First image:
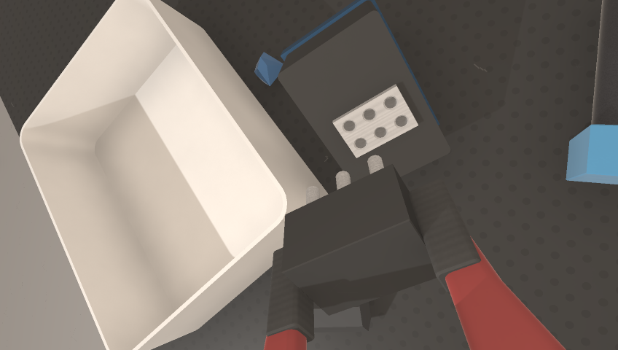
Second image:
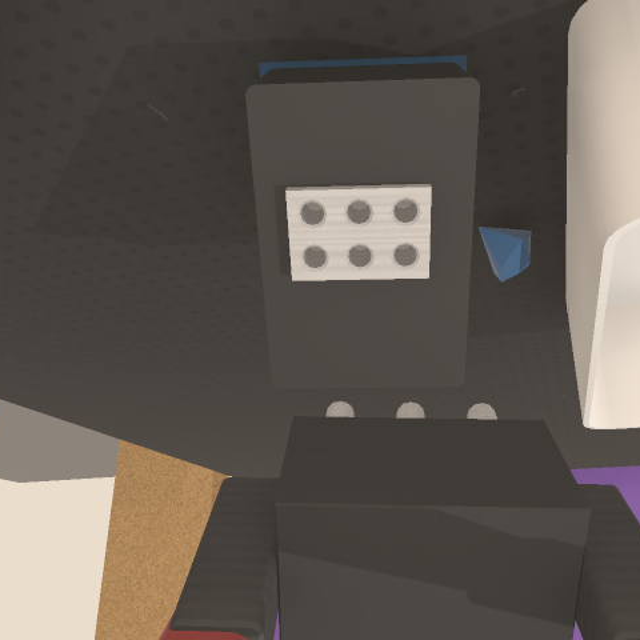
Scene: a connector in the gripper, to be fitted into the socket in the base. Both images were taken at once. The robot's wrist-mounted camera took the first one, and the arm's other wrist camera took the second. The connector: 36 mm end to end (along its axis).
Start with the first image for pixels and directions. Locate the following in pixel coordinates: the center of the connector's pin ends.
(351, 187)
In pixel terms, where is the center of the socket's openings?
(375, 124)
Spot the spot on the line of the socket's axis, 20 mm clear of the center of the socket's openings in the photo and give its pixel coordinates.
(379, 141)
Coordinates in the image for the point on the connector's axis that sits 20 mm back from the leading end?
(357, 229)
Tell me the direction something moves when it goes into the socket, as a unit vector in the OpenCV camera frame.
[0.06, -0.53, 0.85]
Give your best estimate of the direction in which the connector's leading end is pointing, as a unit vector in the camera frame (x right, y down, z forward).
[-0.01, -0.61, 0.79]
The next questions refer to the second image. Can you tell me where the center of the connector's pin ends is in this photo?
(409, 445)
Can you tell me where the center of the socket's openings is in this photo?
(359, 235)
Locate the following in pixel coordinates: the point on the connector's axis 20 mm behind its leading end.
(417, 514)
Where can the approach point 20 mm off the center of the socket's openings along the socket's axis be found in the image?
(358, 263)
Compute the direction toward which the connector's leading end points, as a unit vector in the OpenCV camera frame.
[0.04, -0.33, 0.94]
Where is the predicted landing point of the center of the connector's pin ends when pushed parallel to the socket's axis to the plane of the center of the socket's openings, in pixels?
(393, 285)
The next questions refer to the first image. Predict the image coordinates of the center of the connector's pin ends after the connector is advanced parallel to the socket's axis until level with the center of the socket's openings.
(346, 110)
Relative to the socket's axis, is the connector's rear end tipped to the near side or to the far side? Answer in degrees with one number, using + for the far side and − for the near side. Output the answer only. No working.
7
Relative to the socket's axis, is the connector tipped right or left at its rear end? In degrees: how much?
right, 3°
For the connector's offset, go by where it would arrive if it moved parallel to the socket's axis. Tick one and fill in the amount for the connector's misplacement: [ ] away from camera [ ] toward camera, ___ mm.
Toward camera, 9.9 mm
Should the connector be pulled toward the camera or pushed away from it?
pushed
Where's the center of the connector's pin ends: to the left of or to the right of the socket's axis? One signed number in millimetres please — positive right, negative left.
-13.7
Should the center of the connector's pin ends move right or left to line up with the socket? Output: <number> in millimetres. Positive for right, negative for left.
13.7
